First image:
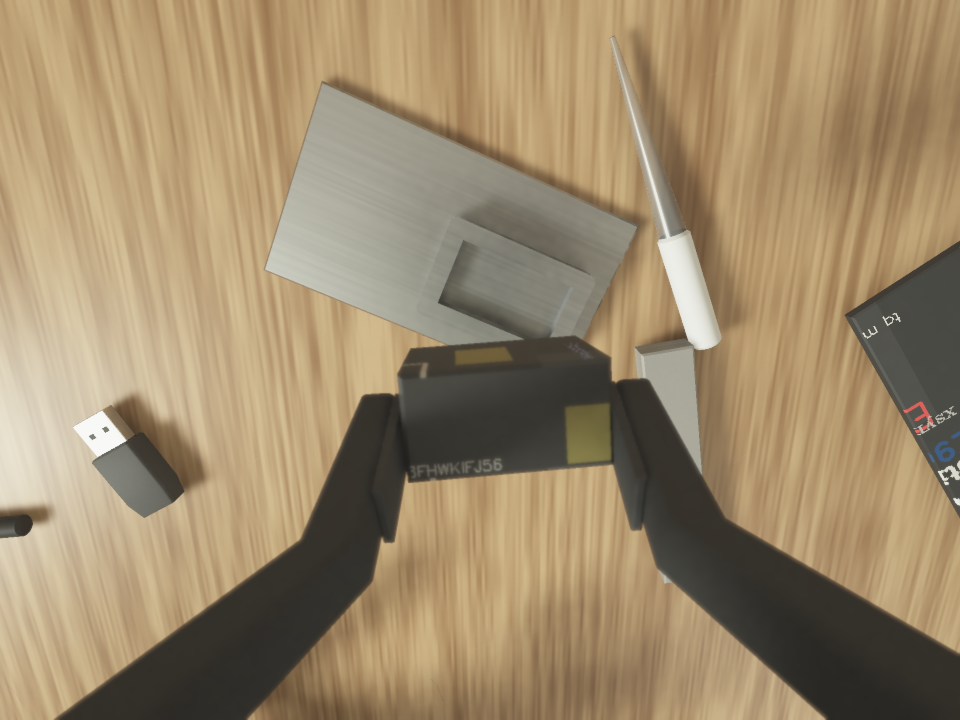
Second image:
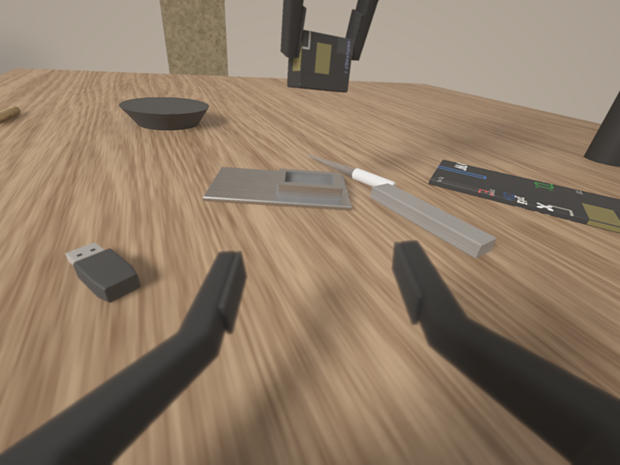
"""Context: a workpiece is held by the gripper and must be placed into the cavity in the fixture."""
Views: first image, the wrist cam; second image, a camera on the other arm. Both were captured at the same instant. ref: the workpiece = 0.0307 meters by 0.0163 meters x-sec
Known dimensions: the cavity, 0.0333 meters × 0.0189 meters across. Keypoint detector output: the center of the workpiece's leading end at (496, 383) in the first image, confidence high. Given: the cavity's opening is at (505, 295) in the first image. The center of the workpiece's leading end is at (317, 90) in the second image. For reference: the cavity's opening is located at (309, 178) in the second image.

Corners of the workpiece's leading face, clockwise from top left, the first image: (414, 350), (571, 338), (574, 415), (422, 428)
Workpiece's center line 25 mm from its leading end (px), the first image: (508, 419)
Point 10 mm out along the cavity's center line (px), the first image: (506, 302)
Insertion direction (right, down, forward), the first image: [0.00, -0.30, 0.95]
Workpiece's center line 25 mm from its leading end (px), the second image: (321, 39)
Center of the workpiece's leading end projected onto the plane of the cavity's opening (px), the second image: (309, 182)
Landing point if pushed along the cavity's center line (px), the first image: (494, 318)
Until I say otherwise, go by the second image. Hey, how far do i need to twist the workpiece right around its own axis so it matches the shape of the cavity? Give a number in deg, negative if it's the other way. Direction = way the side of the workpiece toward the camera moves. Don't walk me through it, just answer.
-27
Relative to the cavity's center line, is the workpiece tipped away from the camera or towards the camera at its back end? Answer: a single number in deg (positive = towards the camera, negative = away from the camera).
-8
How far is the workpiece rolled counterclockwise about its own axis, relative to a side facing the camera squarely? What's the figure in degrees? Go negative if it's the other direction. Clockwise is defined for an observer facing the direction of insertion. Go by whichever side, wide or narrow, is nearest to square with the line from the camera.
30
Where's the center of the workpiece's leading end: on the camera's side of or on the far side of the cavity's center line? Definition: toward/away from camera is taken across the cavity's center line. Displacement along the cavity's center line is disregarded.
Camera's side
